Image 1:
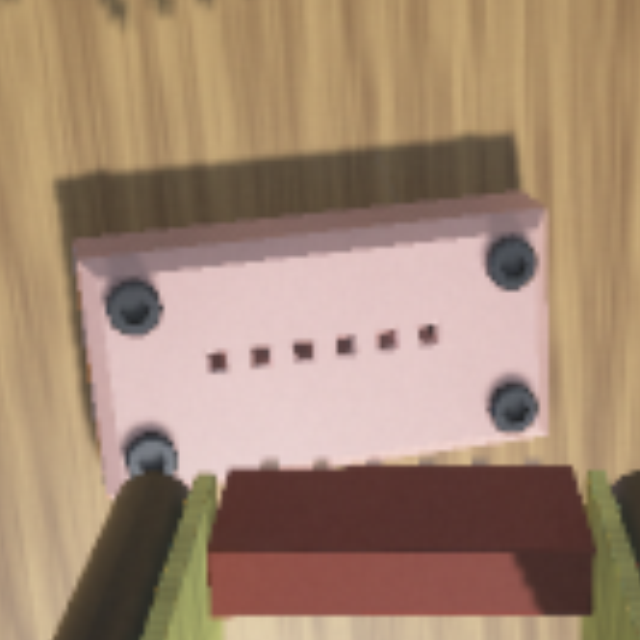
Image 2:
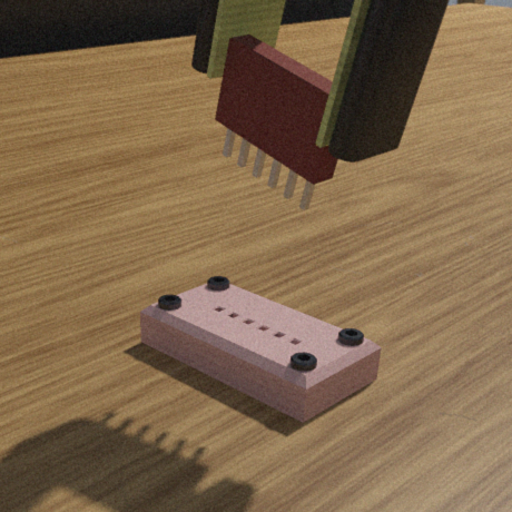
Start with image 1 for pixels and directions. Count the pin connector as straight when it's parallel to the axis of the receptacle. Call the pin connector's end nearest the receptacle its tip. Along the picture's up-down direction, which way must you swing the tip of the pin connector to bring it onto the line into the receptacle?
Upward
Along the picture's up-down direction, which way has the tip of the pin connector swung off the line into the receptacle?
Downward
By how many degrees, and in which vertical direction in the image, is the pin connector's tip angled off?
2° down
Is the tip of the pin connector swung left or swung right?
It's swung right.
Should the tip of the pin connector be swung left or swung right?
It should be swung left.
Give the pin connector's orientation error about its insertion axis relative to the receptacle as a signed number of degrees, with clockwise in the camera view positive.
3°
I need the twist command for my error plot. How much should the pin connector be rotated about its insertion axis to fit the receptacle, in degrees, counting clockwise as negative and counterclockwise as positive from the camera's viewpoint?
3°
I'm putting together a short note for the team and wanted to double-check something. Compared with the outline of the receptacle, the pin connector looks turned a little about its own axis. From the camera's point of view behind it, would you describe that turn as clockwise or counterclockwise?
Clockwise
